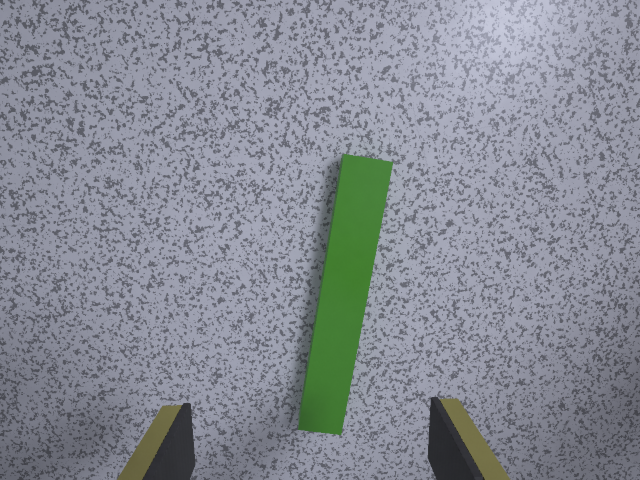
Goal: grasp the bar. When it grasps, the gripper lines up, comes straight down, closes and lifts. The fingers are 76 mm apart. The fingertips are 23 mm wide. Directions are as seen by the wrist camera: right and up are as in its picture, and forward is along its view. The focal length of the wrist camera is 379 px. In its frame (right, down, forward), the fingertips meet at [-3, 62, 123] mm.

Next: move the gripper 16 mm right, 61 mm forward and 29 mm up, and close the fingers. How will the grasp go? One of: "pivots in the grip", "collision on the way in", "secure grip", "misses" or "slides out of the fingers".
misses

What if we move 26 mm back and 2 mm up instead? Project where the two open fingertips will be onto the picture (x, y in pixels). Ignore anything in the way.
[159, 478] and [457, 469]
